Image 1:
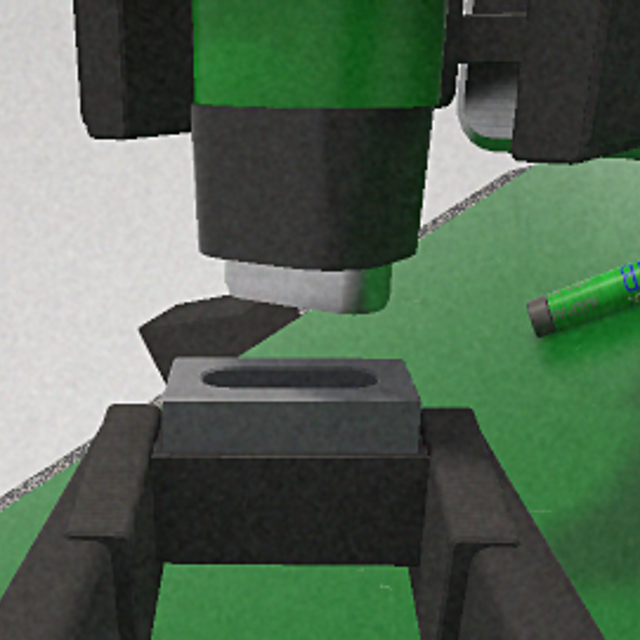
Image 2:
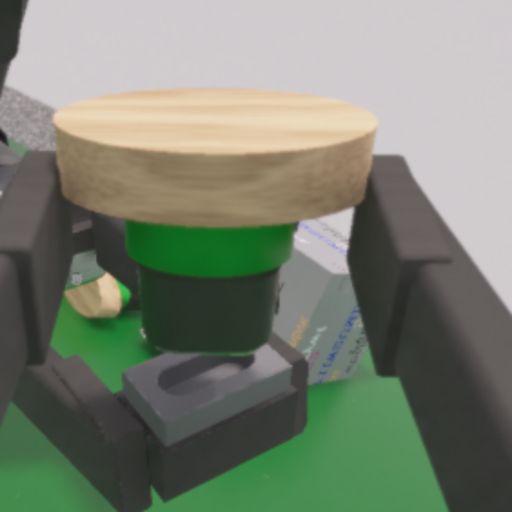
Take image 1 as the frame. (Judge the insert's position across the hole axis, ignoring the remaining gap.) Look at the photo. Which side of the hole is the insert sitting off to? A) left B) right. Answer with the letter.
B
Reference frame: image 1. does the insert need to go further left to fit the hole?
yes
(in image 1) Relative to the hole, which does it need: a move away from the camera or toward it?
toward
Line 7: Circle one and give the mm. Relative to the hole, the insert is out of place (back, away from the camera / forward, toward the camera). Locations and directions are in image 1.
Back, away from the camera, 2 mm
